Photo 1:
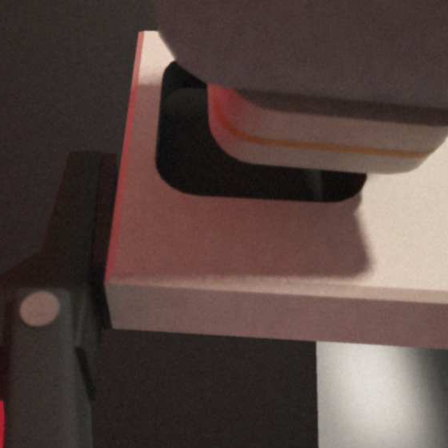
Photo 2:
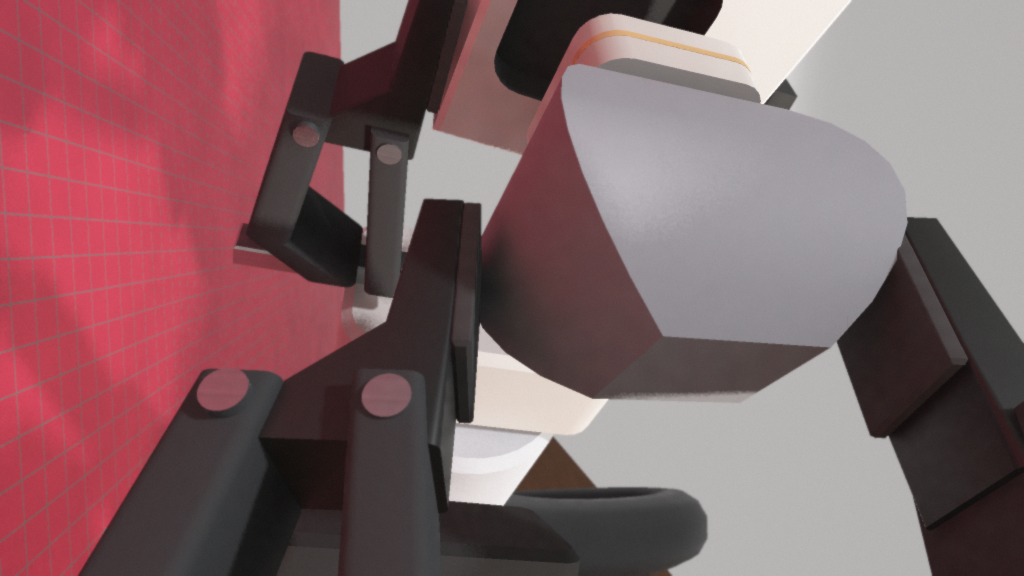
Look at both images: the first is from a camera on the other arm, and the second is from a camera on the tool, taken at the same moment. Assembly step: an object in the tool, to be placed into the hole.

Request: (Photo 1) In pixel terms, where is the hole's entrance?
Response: (257, 119)
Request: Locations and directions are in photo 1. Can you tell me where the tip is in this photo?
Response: (307, 88)
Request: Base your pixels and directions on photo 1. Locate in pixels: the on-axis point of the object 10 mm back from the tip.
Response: (338, 27)
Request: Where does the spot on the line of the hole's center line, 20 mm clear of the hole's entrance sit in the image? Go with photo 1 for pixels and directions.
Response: (284, 0)
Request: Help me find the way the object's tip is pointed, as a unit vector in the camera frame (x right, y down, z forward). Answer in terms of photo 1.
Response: [-0.11, 0.48, 0.87]
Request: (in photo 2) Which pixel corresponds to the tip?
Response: (628, 97)
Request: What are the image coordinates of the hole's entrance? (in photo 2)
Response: (604, 35)
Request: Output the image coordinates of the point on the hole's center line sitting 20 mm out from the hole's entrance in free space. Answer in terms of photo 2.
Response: (620, 113)
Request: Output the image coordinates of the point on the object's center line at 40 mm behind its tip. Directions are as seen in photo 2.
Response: (691, 318)
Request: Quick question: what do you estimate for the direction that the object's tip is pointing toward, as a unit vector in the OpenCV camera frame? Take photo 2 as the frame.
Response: [-0.11, -0.85, 0.51]
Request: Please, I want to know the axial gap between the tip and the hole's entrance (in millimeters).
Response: 10 mm
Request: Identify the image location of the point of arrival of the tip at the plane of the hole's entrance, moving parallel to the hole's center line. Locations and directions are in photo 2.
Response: (620, 62)
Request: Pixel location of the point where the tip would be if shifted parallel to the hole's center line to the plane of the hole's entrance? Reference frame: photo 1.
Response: (291, 137)
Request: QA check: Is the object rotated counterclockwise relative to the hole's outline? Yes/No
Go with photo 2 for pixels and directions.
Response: Yes
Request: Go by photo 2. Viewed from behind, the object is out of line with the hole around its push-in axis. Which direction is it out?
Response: Counterclockwise
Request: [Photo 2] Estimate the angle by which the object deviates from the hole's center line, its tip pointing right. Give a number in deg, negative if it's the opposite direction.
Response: -3
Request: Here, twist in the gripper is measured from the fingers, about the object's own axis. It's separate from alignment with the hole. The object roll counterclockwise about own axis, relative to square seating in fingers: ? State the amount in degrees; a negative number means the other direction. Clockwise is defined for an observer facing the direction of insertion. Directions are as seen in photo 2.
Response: -18
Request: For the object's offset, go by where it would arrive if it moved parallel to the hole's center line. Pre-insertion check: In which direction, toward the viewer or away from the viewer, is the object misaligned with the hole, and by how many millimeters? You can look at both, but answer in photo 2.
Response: Away from the viewer, 6 mm
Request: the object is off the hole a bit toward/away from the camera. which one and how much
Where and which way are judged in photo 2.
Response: away, 6 mm
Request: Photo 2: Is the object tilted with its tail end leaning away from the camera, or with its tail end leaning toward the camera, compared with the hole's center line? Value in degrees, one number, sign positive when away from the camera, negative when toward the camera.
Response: 7
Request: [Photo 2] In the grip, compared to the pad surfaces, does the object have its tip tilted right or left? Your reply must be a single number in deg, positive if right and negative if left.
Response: -8
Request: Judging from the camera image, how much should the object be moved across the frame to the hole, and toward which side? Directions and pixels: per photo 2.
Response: 2 mm toward the left
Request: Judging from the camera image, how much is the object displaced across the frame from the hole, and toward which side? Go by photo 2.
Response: 2 mm toward the right
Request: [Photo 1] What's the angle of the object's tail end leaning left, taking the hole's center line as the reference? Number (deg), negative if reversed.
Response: -7
